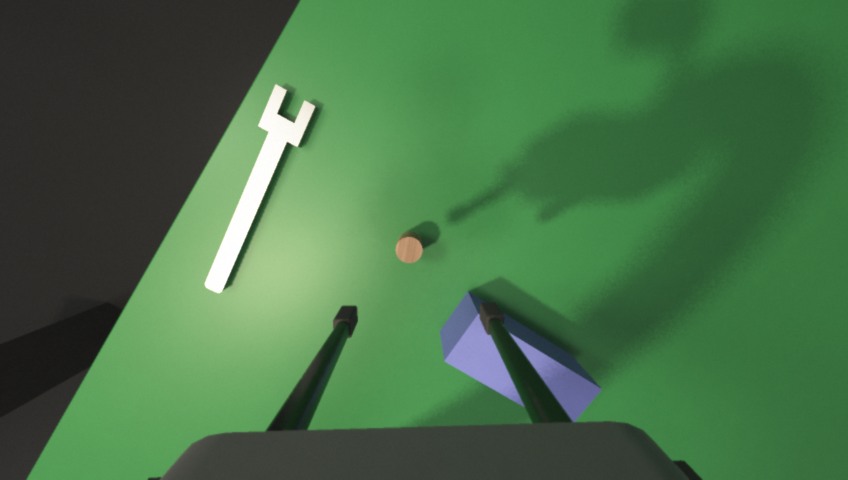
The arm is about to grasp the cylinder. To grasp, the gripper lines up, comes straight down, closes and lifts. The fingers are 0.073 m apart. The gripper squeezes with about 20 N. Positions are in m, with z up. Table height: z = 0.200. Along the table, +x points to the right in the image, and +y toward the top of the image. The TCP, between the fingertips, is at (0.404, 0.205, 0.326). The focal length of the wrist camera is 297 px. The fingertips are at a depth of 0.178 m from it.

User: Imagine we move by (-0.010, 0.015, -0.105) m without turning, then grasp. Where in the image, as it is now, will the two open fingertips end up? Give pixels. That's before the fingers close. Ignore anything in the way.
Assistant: (368, 249) and (446, 247)

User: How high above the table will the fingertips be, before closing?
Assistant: 0.021 m

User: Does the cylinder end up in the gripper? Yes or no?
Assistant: Yes

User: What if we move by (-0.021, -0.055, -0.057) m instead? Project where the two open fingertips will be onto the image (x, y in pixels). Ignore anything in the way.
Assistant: (348, 346) and (437, 344)

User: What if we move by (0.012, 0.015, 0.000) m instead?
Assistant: (376, 290) and (499, 288)

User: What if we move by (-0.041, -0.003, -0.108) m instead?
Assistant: (336, 267) and (413, 266)

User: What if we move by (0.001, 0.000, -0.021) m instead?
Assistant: (365, 299) and (474, 297)

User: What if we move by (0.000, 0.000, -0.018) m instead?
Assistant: (363, 302) and (474, 299)

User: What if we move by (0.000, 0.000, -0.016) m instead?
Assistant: (362, 303) and (474, 300)

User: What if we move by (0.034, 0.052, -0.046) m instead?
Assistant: (414, 217) and (515, 215)
